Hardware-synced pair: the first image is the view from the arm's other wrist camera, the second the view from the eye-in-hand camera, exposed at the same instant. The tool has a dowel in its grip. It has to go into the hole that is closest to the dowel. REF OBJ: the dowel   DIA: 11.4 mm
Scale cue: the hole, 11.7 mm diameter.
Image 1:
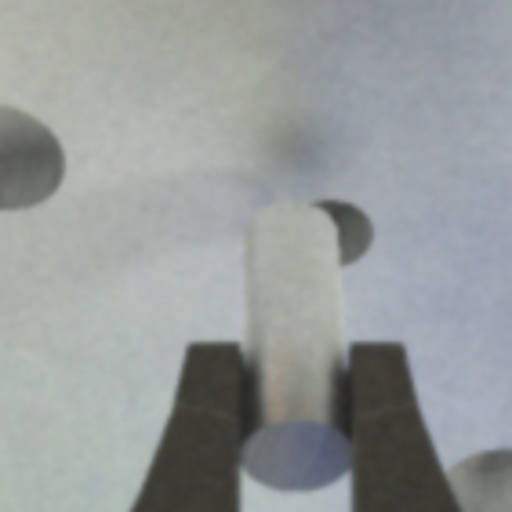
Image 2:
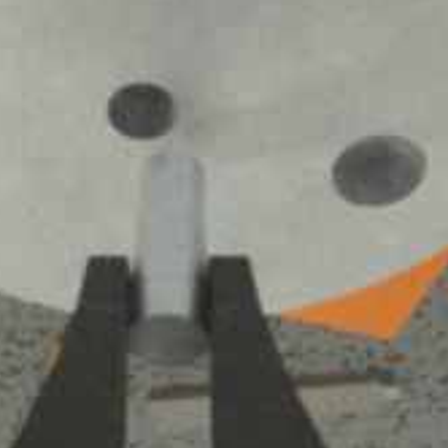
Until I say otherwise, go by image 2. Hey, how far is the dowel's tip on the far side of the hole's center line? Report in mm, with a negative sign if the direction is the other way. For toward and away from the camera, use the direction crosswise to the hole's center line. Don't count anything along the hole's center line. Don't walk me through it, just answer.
7
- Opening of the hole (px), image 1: (329, 235)
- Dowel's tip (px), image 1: (290, 238)
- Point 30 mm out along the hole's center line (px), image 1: (336, 409)
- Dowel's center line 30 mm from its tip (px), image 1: (296, 428)
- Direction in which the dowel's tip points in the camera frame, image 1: [-0.02, -0.69, 0.73]
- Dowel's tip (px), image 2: (172, 178)
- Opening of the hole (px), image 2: (142, 112)
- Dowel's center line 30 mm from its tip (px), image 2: (168, 320)
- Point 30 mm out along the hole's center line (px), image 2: (136, 240)
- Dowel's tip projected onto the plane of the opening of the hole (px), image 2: (172, 145)
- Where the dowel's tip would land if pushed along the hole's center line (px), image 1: (290, 193)
